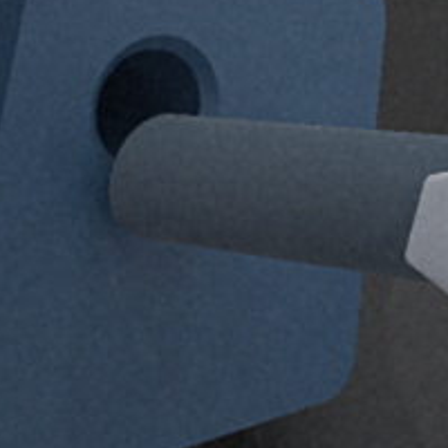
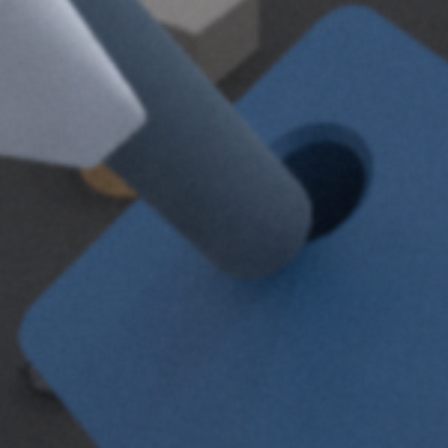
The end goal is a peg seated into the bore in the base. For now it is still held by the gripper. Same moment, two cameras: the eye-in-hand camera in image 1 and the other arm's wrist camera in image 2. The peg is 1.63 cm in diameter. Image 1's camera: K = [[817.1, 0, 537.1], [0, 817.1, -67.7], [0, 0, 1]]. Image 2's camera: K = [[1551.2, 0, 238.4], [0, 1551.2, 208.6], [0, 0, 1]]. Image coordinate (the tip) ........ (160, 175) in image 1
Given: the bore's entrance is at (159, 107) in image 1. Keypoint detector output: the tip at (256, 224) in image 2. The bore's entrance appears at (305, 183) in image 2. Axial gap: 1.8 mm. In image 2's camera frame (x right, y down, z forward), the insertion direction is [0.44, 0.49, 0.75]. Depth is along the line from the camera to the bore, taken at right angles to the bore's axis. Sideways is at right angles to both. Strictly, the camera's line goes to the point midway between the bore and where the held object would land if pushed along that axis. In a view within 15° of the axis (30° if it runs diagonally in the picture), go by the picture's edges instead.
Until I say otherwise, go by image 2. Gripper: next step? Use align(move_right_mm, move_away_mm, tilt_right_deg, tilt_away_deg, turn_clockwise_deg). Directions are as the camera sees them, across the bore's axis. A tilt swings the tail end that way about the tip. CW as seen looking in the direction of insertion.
align(8.9, 1.3, 1, 7, 0)
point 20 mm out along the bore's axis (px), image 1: (260, 109)
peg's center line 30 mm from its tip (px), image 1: (343, 196)
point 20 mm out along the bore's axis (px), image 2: (242, 105)
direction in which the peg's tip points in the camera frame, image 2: [0.39, 0.40, 0.82]
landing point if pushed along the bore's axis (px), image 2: (261, 230)
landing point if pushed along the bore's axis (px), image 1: (151, 174)
